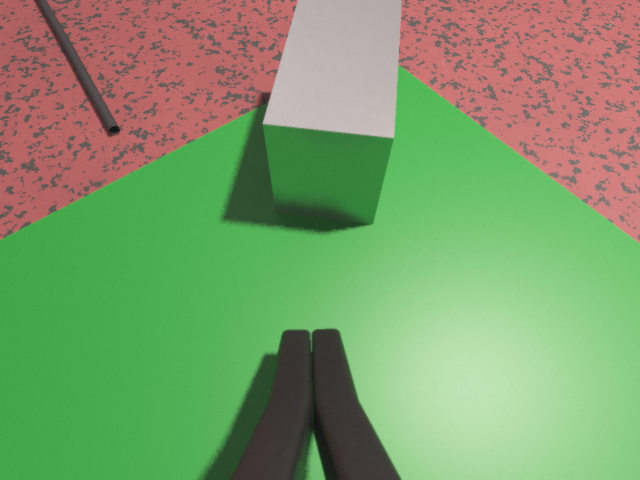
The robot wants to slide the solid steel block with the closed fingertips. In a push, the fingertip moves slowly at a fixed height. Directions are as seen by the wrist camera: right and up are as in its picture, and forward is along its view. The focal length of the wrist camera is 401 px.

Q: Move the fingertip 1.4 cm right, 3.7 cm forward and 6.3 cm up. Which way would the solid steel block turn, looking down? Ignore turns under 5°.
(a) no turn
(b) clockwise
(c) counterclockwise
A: c

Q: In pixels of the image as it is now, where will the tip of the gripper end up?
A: (350, 156)
